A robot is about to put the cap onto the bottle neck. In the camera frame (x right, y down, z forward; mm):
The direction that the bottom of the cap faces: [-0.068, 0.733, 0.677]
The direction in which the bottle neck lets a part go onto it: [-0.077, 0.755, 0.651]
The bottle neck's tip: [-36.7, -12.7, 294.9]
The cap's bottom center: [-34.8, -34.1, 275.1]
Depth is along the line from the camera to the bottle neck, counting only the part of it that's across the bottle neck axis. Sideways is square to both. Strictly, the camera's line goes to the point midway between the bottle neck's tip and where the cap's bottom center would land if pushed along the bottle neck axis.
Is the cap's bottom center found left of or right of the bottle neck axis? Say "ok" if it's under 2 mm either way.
ok
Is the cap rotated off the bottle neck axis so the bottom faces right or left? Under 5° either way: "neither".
neither
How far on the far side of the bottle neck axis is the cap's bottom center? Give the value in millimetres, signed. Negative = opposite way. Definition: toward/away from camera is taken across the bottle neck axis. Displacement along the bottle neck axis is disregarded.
-1
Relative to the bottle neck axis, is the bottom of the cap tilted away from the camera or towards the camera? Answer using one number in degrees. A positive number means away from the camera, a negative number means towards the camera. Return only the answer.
2
